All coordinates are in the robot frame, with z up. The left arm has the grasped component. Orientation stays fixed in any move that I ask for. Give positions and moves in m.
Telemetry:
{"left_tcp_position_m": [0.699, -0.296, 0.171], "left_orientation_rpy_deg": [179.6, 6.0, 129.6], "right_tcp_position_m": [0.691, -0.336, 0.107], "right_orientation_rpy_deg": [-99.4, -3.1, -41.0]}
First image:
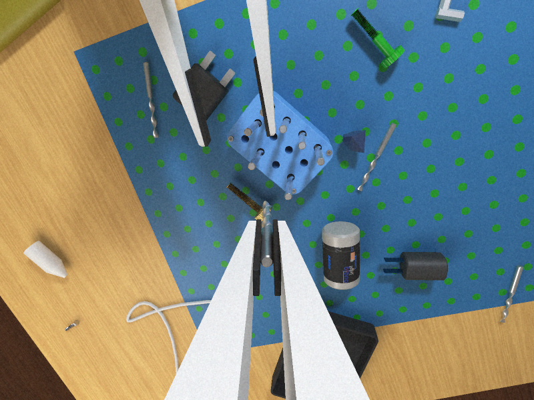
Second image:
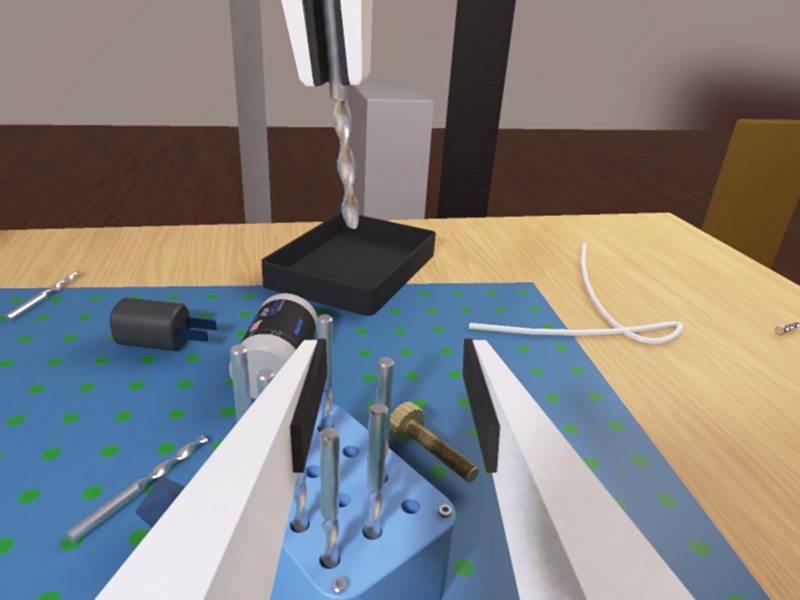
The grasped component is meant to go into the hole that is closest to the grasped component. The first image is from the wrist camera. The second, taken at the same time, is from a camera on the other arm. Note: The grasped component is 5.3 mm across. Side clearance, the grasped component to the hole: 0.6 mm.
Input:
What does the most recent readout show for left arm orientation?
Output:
[179.6, 6.0, 129.6]
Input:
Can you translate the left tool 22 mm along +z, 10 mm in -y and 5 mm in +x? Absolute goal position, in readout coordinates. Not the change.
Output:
[0.704, -0.306, 0.193]
